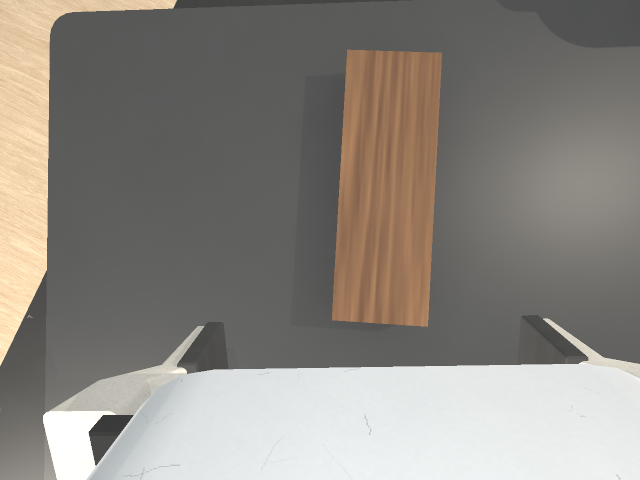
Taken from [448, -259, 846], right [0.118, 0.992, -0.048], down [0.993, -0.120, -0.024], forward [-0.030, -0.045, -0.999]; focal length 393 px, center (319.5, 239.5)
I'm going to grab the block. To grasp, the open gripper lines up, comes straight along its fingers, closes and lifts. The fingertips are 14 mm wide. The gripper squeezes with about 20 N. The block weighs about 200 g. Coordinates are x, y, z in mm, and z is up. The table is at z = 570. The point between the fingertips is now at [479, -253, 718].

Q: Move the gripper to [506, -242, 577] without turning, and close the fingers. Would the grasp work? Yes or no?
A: No

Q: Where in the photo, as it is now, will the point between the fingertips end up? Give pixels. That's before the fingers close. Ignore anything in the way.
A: [374, 330]
